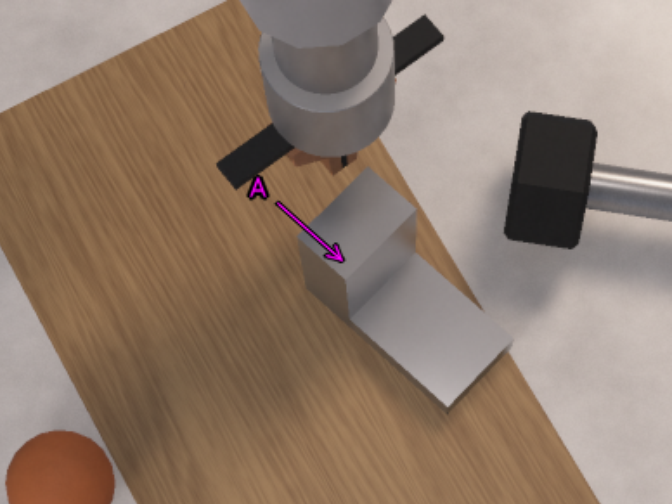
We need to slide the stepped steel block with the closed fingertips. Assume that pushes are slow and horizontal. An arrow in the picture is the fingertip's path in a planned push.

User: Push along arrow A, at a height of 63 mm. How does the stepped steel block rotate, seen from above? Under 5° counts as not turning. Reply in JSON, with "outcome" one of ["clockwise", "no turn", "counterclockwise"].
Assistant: {"outcome": "counterclockwise"}
